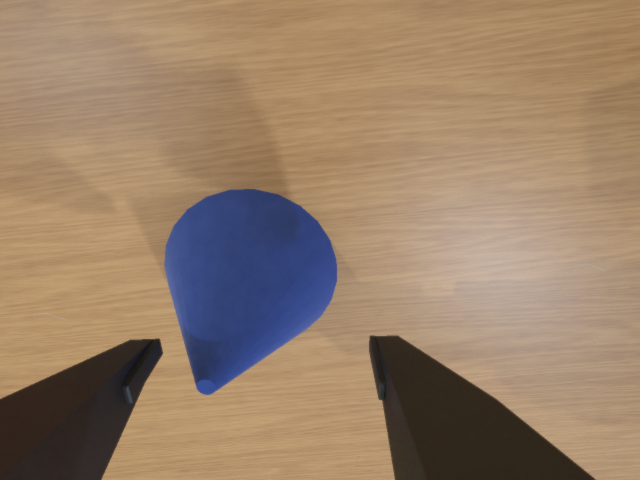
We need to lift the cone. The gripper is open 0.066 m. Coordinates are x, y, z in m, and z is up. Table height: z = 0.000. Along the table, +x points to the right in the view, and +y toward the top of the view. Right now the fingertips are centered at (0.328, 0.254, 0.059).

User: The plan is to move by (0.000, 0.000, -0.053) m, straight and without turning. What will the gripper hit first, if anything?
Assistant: The cone
